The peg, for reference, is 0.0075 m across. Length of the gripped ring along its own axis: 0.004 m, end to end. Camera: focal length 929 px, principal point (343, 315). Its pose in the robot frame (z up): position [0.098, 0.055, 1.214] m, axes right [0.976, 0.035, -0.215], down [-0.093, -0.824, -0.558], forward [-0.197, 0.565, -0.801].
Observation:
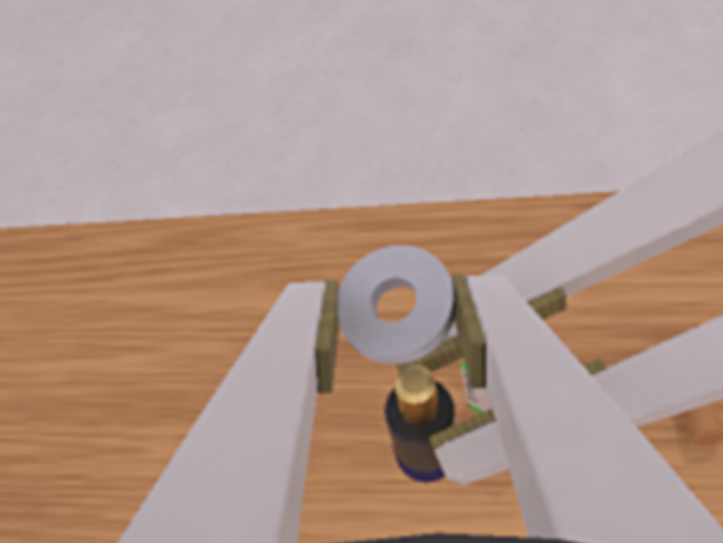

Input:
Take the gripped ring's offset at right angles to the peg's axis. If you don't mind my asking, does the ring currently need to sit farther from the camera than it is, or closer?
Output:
closer

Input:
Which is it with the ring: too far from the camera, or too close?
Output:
Too far from the camera, 12.4 mm.

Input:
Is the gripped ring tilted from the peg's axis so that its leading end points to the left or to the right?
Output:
Right

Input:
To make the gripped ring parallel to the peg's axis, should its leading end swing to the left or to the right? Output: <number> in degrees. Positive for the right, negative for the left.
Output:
-11

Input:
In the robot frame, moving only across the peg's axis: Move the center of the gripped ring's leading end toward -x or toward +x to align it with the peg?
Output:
+x

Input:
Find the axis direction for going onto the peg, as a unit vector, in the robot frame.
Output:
[-0.09, 0.19, -0.98]

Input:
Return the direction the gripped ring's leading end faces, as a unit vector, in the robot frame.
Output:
[0.09, 0.19, -0.98]
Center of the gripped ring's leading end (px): (399, 308)
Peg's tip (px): (414, 381)
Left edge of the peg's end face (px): (401, 384)
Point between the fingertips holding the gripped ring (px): (395, 296)
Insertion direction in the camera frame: [0.13, 0.40, 0.91]
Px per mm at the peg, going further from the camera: 5.1
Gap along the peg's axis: 6.1 mm
